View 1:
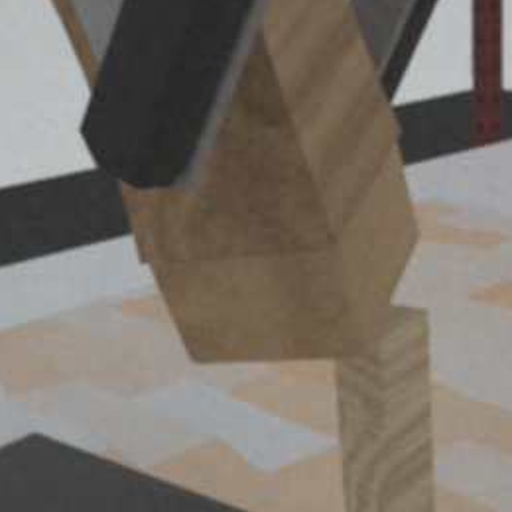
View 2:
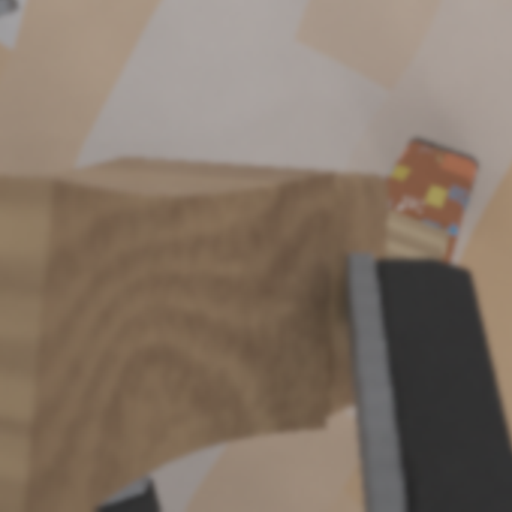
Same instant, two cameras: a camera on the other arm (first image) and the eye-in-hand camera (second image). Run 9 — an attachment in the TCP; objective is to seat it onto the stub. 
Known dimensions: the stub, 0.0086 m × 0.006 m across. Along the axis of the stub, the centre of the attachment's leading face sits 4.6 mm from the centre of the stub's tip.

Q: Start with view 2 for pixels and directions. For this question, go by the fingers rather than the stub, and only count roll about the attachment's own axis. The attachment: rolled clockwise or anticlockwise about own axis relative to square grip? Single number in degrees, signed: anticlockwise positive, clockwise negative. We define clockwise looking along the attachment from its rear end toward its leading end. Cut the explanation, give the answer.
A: -3
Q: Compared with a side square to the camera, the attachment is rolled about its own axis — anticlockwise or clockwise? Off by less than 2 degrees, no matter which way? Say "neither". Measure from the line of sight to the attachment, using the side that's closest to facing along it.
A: clockwise
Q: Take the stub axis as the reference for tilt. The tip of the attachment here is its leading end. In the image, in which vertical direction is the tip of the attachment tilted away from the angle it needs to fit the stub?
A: Down
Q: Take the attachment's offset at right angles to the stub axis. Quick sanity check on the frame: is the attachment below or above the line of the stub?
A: Above
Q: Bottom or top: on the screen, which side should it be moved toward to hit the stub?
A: bottom
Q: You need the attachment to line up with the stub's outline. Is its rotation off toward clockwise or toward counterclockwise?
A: It's off toward counterclockwise.
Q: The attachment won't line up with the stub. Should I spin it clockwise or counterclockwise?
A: Spin it 17° clockwise.
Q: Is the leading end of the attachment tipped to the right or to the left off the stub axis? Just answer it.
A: right
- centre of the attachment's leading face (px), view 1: [309, 297]
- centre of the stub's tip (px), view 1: [380, 319]
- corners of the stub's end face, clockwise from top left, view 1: [330, 328], [380, 301], [429, 310], [380, 338]
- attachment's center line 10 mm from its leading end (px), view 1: [276, 199]
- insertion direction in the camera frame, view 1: [0.05, 0.88, 0.48]
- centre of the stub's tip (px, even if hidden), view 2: [372, 316]
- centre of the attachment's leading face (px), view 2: [278, 272]
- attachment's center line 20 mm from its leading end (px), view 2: [152, 295]
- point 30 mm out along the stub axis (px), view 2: [314, 443]
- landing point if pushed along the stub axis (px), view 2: [288, 260]
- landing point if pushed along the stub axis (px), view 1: [313, 344]
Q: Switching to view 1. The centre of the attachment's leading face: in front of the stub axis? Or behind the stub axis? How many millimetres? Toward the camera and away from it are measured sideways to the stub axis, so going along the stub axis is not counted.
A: 5.4 mm in front
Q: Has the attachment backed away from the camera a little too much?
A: No
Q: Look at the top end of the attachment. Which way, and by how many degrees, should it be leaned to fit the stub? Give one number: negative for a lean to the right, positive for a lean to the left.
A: -12°
